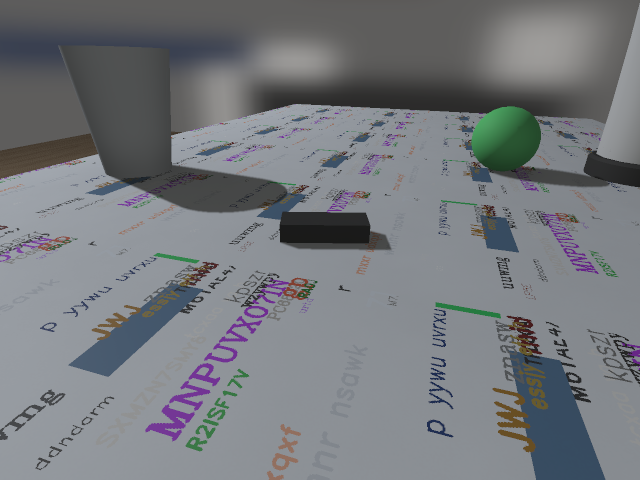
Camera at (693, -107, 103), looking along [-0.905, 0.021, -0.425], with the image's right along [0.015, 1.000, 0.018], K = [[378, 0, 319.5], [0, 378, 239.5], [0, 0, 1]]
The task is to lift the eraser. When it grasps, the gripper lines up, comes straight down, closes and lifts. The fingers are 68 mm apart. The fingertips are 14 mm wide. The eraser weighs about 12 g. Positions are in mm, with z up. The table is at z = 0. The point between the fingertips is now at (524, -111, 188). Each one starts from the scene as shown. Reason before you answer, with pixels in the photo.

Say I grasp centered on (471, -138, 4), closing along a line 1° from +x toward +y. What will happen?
Open fingertips: (268, 213) and (257, 257)
Their height above the table: 4 mm
Way in: clear.
Between the pads: nothing. They close 4 mm to the side of it.
Answer: The fingers miss it, and close on air.

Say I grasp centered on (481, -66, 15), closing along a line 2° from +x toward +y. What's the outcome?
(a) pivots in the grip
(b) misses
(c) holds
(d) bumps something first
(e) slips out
Open fingertips: (370, 204) and (392, 248)
Their height above the table: 15 mm
Way in: clear.
Between the pads: nothing. They close 3 mm short of it.
Answer: b
